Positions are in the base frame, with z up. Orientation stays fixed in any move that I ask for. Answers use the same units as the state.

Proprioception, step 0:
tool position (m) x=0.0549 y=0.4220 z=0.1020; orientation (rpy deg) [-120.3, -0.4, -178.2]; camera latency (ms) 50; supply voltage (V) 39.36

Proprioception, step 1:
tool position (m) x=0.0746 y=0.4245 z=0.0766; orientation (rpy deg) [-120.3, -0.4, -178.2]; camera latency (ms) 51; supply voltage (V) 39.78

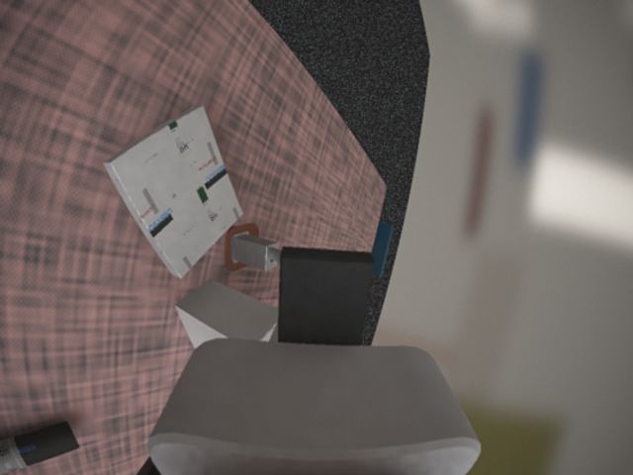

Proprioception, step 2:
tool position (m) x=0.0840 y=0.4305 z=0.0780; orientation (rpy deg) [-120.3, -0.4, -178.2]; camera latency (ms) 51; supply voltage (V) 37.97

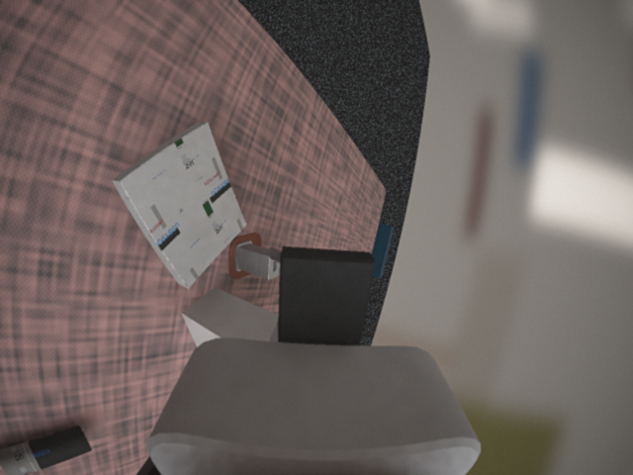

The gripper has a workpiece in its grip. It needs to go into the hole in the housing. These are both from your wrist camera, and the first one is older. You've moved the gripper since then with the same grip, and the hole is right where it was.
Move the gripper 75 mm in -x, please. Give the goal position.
x=0.0090 y=0.4305 z=0.0780
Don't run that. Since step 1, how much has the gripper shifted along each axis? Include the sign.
x=0.0094 y=0.0060 z=0.0014
